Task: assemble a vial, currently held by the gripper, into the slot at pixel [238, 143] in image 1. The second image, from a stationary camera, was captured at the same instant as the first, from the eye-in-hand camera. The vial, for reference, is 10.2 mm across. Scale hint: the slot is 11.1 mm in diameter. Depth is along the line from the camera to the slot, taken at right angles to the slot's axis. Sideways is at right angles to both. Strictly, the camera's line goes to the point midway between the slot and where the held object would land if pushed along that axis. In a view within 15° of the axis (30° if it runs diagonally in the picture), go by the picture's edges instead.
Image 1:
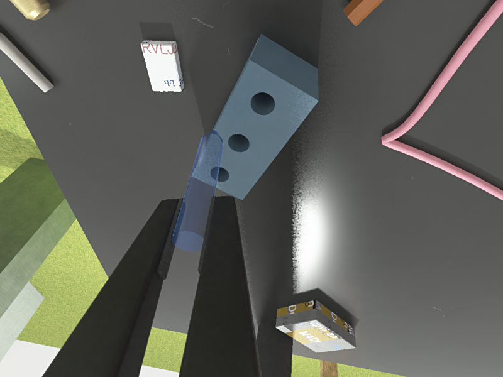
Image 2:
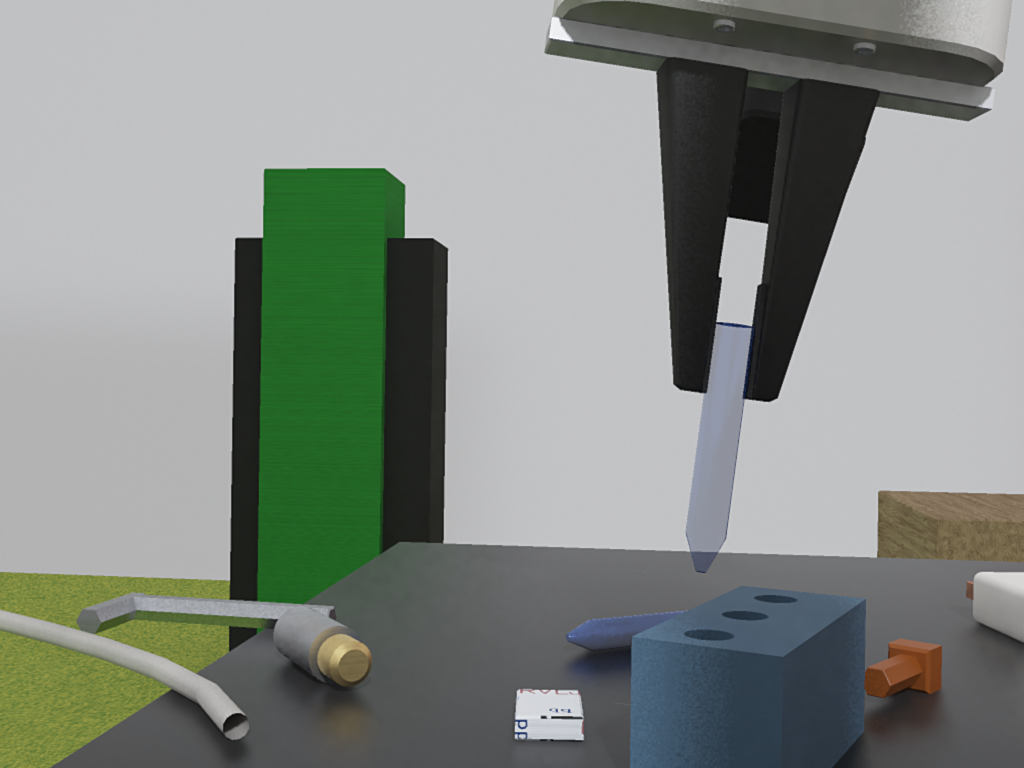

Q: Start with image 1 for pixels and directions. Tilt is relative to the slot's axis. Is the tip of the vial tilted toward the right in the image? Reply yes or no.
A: no
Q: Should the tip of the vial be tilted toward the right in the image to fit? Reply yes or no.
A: yes
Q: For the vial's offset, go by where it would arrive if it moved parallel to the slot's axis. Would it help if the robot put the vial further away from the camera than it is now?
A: Yes
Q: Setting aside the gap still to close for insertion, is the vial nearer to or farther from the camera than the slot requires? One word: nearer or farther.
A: nearer
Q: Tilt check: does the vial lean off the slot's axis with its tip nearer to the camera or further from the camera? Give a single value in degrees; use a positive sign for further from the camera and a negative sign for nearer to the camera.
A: 4
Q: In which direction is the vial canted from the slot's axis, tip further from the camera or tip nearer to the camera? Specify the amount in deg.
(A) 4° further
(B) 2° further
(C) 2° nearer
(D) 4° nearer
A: A
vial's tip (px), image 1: (214, 132)
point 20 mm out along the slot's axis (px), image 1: (230, 168)
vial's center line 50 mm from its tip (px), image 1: (195, 211)
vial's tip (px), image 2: (700, 571)
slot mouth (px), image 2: (745, 615)
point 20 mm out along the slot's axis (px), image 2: (746, 532)
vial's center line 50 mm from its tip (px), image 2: (727, 374)
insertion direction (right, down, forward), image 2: [-0.02, 1.00, 0.00]
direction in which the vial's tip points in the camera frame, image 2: [-0.14, 0.99, -0.02]
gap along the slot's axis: 8.5 mm
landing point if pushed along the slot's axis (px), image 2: (700, 605)
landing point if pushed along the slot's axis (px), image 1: (219, 122)
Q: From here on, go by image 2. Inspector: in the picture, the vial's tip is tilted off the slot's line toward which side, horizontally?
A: Left
